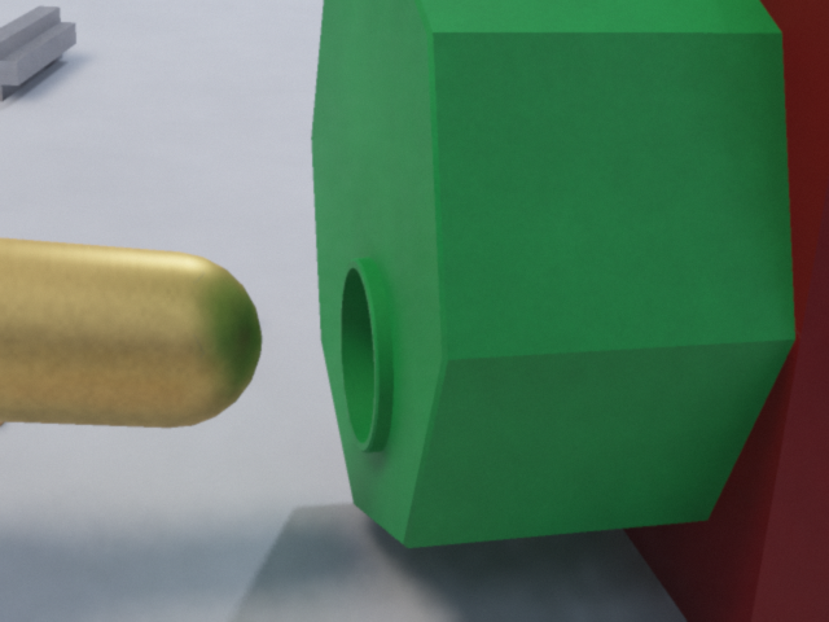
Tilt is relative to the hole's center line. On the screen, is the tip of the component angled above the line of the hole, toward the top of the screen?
No
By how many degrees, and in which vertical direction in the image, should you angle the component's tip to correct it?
6.4° up
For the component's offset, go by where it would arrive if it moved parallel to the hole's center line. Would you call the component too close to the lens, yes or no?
No
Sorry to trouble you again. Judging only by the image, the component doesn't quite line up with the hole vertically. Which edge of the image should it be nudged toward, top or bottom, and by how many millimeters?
Bottom, 2.7 mm
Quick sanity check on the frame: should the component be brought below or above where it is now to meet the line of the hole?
Below
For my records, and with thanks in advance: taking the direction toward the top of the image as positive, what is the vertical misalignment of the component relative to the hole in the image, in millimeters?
+2.7 mm
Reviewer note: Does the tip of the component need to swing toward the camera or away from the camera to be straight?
The tip needs to swing 4.6° toward the camera.
